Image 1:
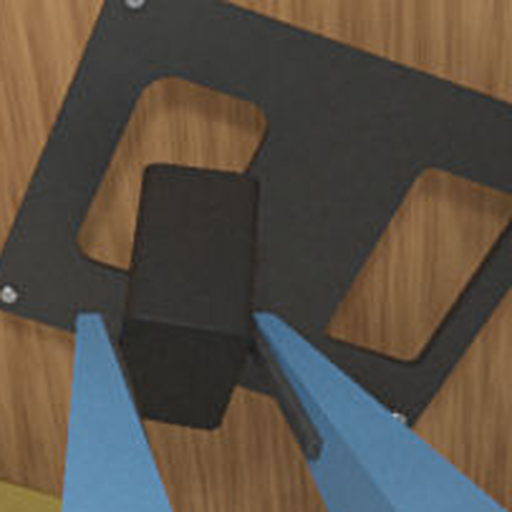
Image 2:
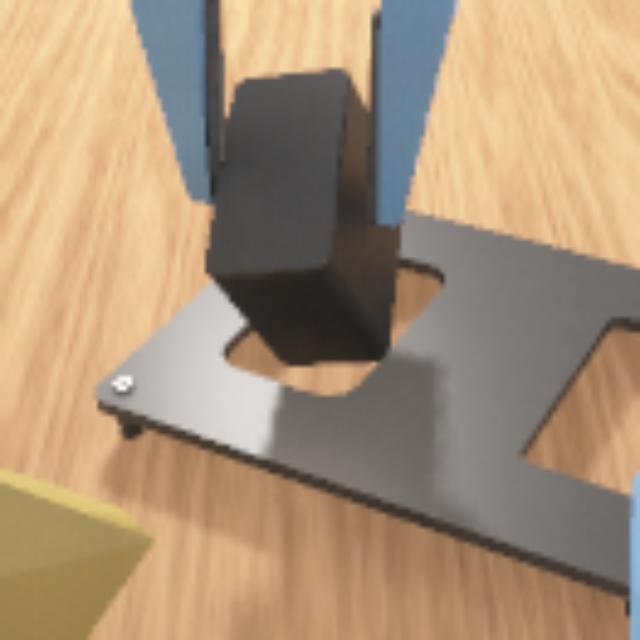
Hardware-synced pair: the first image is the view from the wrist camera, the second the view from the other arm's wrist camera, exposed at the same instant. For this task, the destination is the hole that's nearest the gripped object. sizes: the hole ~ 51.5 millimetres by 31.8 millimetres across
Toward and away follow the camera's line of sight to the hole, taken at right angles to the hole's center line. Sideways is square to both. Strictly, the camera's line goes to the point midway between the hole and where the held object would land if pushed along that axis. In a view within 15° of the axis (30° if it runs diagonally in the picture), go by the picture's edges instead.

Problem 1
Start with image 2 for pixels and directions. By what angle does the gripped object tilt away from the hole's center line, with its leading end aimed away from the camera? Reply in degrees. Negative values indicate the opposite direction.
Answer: +25
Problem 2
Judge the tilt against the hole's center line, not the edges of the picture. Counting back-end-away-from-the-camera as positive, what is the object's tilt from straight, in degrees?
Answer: -25 degrees
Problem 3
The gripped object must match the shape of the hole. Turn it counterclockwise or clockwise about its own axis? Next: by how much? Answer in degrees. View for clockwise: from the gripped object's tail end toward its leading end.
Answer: 19° clockwise
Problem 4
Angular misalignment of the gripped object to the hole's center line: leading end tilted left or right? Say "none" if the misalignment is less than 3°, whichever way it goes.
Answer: Right
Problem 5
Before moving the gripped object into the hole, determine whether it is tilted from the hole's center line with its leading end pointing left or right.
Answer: Right
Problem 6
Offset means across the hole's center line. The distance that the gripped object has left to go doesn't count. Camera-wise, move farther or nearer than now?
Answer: Farther
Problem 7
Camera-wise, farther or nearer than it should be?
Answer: Nearer
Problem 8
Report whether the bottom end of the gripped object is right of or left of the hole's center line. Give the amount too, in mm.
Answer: 1.7 mm right
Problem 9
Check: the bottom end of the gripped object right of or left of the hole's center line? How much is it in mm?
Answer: 1.7 mm right
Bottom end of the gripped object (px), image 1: [189, 227]
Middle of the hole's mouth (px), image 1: [170, 187]
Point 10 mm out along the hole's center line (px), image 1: [176, 205]
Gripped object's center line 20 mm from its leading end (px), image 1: [182, 301]
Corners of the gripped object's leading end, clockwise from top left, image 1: [147, 160], [259, 174], [226, 285], [131, 270]
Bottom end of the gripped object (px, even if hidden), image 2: [343, 269]
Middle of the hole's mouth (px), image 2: [337, 314]
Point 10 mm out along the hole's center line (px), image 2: [335, 275]
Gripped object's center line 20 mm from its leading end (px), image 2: [311, 220]
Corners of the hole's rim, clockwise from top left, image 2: [209, 359], [333, 238], [456, 271], [342, 402]
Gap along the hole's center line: 14.1 mm
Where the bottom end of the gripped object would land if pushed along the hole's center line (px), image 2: [346, 324]
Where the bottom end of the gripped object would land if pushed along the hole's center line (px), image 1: [179, 201]
